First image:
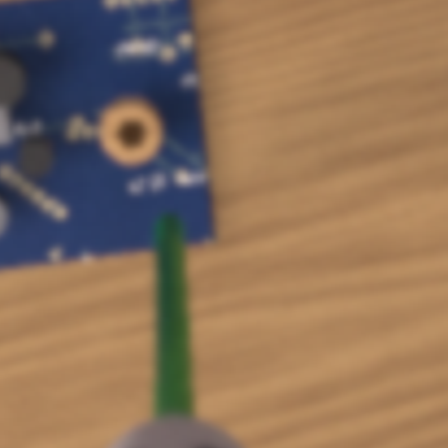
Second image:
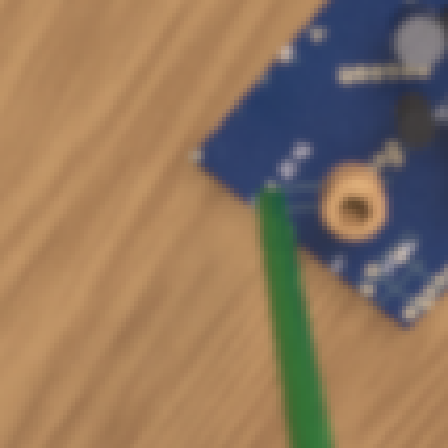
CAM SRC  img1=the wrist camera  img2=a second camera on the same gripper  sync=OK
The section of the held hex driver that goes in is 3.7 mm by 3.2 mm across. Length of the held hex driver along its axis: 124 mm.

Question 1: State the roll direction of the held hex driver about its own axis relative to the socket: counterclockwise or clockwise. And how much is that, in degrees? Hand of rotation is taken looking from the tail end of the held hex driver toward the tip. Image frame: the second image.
Unclear from this view: probably between 27.0° clockwise and 6.0° counterclockwise. I'd look again from closer, or from another side.

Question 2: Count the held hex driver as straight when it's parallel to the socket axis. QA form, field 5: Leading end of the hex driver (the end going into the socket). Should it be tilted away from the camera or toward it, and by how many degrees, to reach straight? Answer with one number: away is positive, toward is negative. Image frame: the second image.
-2.6°

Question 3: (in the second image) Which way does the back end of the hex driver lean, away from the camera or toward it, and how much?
Toward the camera, 2.6 degrees.

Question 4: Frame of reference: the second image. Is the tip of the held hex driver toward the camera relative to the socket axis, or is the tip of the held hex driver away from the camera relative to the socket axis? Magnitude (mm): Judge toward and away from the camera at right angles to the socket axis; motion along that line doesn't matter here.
5 mm toward

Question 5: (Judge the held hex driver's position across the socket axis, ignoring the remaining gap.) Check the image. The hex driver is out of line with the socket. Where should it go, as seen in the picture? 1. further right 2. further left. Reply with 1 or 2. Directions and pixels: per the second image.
1

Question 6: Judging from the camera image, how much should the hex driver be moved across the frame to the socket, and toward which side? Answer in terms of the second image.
9 mm toward the right

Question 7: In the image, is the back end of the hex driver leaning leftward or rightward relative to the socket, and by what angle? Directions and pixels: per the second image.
Rightward, 2.8°

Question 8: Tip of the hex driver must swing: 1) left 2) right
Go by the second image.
2
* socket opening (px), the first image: (132,134)
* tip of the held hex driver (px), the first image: (169,226)
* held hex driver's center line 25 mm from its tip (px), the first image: (171,286)
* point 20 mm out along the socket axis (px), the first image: (141,170)
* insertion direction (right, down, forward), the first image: [0.00, -0.30, 0.95]
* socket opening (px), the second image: (354,211)
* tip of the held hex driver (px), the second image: (270,199)
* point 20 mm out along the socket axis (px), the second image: (365,286)
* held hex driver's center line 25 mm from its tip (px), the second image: (285,288)
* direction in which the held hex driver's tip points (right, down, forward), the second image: [-0.13, -0.50, 0.86]
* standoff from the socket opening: 7 mm
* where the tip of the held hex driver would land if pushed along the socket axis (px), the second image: (269,175)
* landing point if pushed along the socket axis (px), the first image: (165,211)

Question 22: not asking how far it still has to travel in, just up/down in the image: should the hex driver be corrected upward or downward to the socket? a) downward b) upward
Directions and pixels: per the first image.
b

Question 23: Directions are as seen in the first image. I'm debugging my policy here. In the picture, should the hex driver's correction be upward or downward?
Upward
